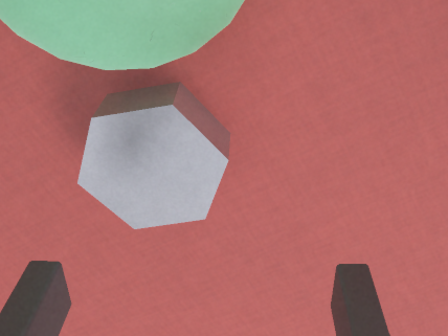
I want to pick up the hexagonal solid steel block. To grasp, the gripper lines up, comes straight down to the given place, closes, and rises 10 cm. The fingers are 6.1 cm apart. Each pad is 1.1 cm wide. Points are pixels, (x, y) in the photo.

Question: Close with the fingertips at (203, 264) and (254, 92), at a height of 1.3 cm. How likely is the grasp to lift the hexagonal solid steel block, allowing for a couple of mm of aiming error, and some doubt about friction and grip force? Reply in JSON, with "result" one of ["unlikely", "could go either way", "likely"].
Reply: {"result": "could go either way"}
